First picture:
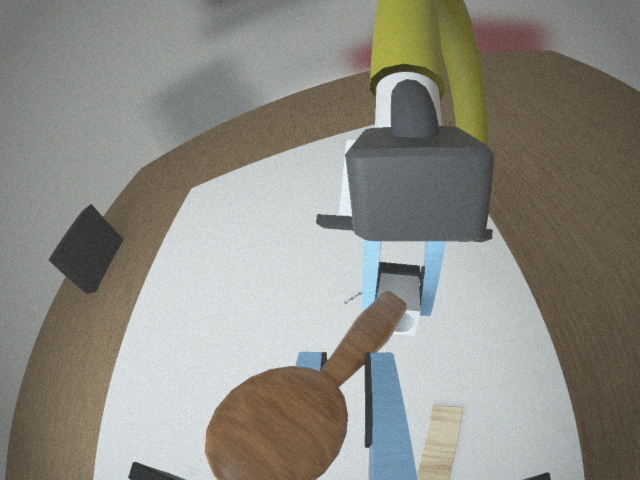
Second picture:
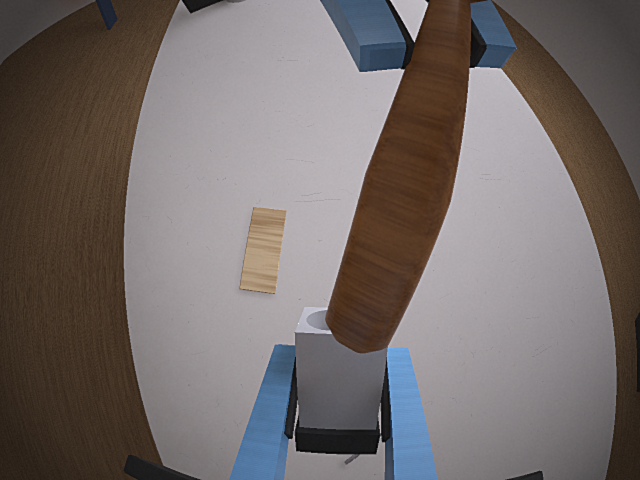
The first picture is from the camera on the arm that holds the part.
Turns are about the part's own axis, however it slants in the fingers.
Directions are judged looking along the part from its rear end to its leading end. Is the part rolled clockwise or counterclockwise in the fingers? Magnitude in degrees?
32° clockwise
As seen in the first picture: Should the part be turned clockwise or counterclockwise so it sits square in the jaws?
Counterclockwise
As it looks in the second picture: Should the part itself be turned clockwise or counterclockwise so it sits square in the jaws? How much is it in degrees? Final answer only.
32° counterclockwise
